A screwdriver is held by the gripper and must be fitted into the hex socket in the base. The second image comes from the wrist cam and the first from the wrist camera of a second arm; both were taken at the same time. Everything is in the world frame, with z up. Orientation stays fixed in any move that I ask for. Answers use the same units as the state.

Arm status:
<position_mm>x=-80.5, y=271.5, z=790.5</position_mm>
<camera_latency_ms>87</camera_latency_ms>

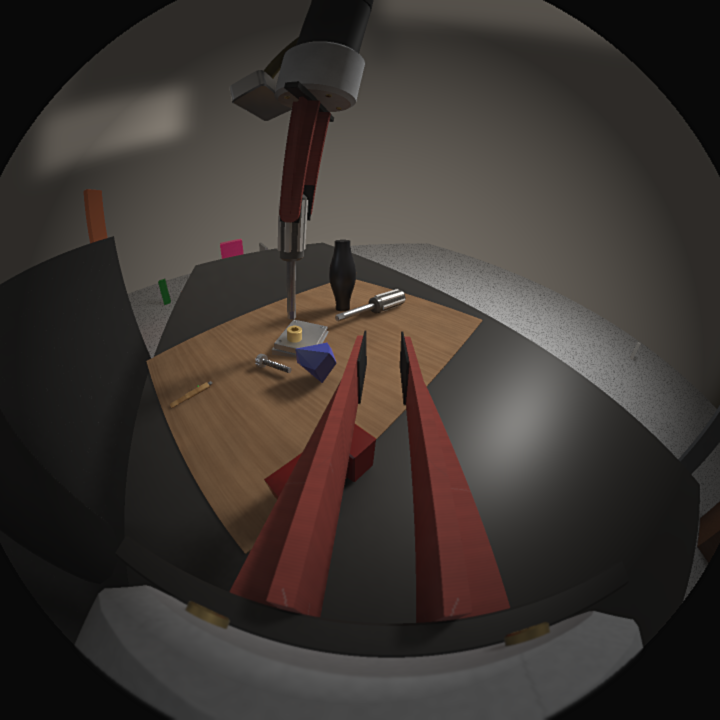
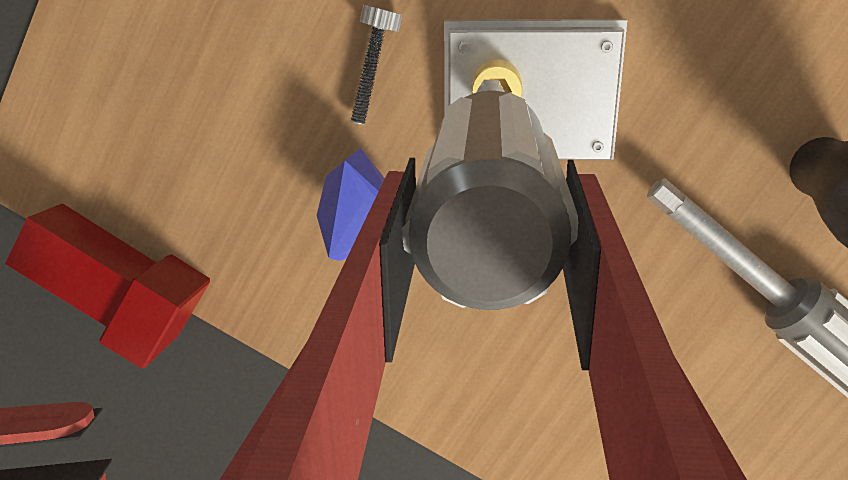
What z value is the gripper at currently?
790.5 mm

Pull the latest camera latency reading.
87 ms
